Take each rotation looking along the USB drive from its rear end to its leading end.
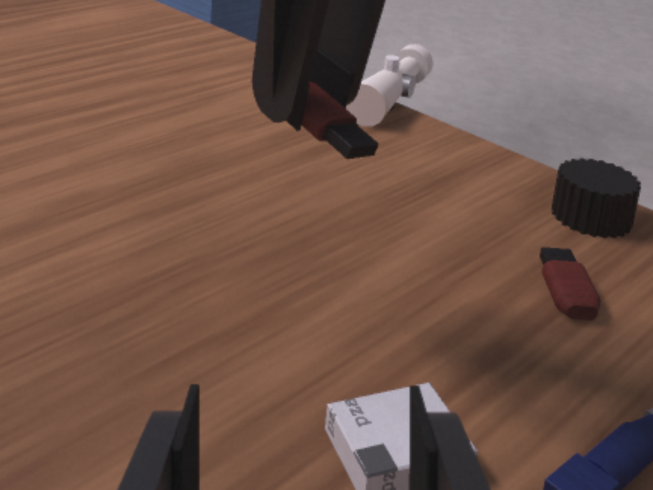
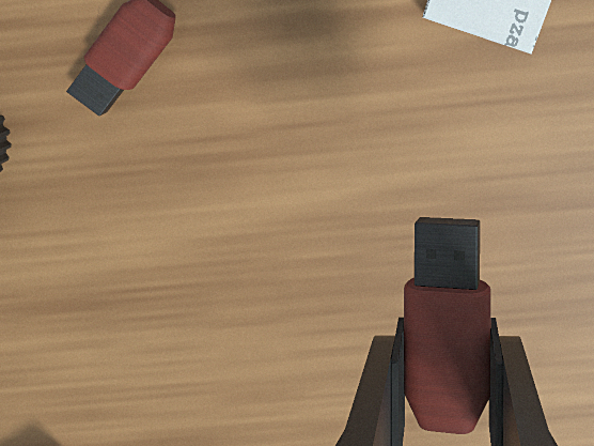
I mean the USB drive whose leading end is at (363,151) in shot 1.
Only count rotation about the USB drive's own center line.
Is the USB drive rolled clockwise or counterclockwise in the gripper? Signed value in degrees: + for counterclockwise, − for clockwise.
9
